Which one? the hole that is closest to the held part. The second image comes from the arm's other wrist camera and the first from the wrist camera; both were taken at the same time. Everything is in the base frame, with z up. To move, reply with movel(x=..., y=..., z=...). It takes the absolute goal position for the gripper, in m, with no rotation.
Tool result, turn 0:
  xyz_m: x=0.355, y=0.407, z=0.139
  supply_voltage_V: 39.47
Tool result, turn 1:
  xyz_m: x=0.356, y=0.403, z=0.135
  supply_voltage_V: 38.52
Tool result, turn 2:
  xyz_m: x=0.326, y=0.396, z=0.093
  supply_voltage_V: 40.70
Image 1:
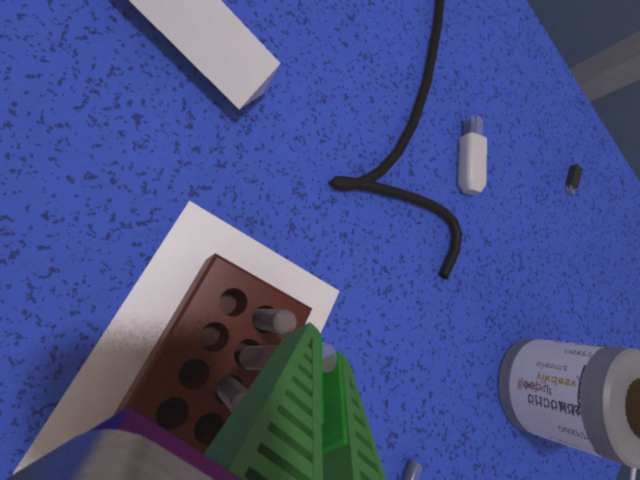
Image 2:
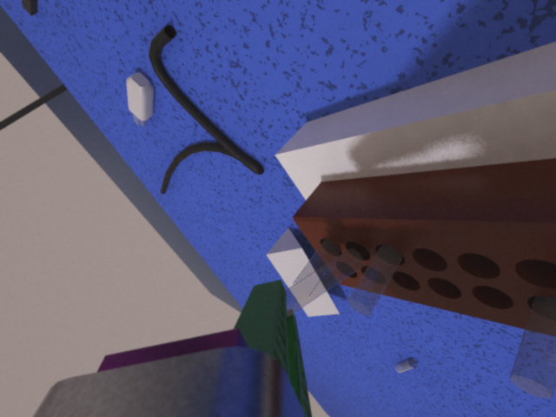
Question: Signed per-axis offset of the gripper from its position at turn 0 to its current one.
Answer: x=-0.029, y=-0.011, z=-0.046

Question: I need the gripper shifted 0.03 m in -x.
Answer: movel(x=0.296, y=0.396, z=0.093)
